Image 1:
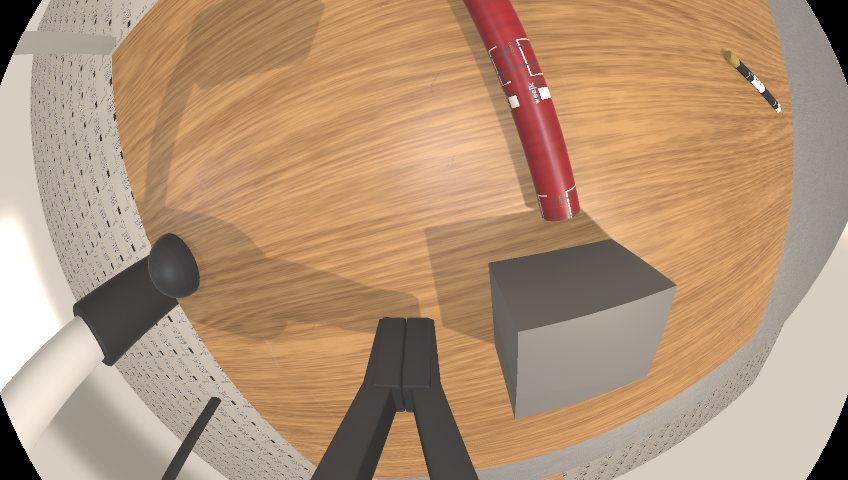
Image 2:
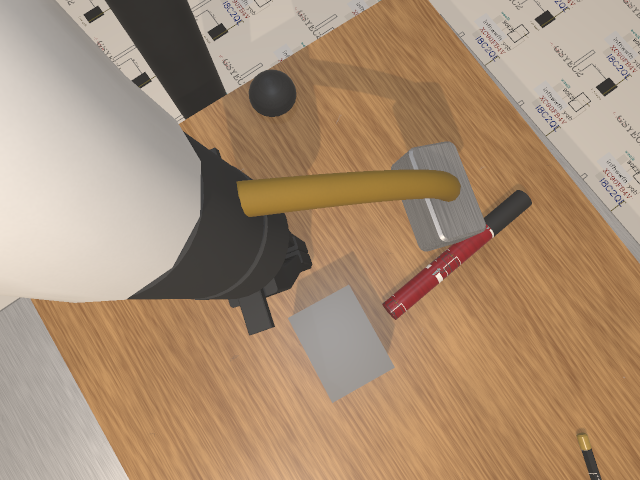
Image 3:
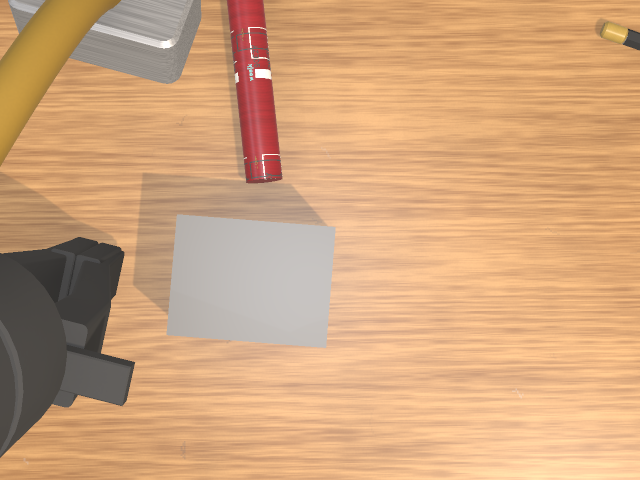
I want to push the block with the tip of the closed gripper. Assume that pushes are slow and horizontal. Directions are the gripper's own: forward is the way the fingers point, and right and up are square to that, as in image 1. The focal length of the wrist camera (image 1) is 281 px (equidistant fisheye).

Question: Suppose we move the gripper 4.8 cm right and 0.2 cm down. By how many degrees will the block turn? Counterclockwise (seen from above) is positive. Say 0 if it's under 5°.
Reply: 15
